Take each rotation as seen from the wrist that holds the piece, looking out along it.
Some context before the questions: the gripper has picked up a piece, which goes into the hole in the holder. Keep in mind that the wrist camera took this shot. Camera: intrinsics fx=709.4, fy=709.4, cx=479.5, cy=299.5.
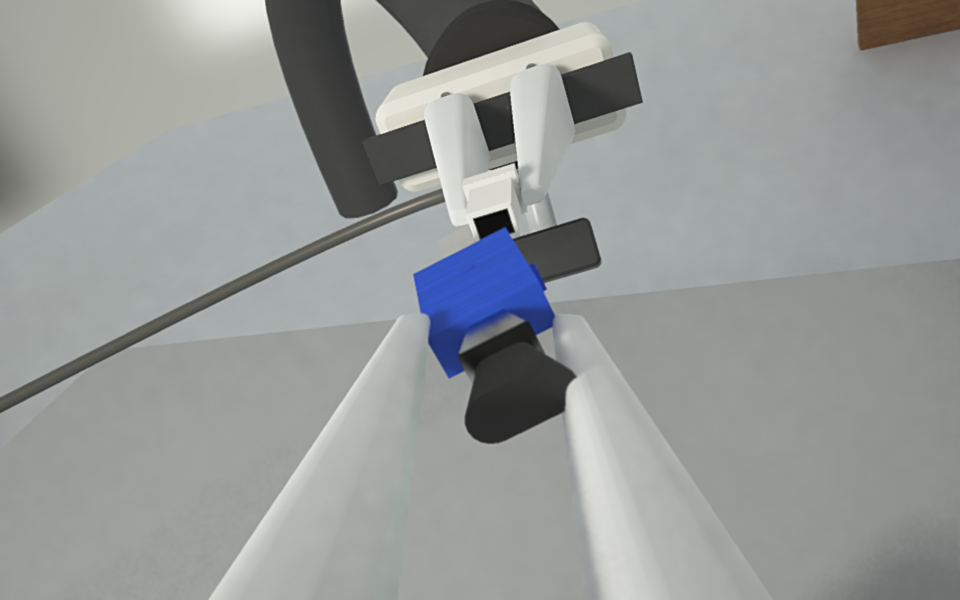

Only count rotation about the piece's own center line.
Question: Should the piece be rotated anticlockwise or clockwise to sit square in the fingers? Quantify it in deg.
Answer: 25° clockwise
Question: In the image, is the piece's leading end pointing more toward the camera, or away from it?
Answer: away
